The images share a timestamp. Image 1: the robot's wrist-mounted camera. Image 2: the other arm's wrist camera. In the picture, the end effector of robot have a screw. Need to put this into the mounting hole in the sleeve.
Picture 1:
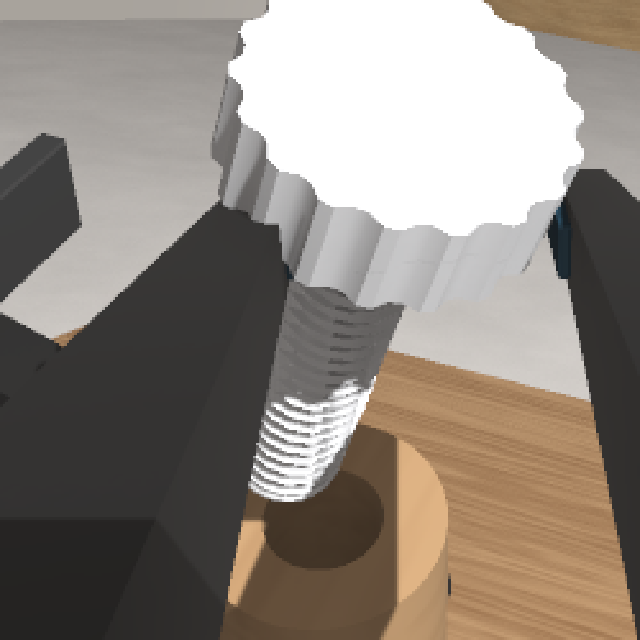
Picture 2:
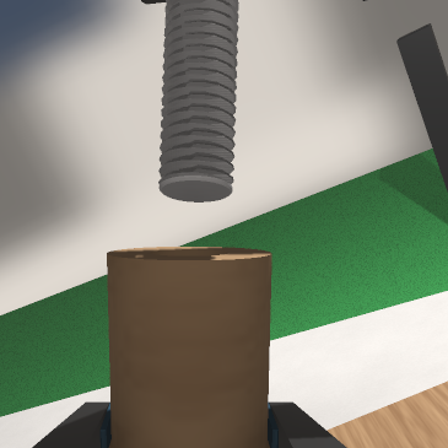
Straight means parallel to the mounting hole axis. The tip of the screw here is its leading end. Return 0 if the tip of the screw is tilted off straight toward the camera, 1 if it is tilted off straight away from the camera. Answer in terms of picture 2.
0
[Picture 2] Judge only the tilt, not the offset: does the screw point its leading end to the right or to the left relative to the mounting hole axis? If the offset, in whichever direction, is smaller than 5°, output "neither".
neither
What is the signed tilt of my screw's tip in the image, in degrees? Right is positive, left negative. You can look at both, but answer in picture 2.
-2°
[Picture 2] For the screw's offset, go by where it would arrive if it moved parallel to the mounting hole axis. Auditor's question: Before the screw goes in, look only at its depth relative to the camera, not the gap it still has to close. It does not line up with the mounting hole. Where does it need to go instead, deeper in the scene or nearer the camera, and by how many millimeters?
Deeper in the scene, 3.6 mm
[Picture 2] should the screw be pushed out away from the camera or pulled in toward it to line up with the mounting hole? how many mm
pushed out away from the camera, 3.6 mm
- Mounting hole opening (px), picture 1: (323, 517)
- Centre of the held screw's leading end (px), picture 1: (284, 452)
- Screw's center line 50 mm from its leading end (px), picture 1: (399, 126)
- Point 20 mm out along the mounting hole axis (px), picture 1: (314, 386)
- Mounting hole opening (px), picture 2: (189, 252)
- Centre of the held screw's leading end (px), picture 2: (195, 191)
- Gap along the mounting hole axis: 9.7 mm
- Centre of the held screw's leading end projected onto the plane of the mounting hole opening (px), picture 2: (195, 254)
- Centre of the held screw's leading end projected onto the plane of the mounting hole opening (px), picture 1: (289, 513)
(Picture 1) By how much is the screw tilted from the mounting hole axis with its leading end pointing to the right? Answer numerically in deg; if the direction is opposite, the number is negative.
-13
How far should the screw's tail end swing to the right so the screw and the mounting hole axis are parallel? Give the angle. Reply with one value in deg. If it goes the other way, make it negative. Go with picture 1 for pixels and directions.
-13
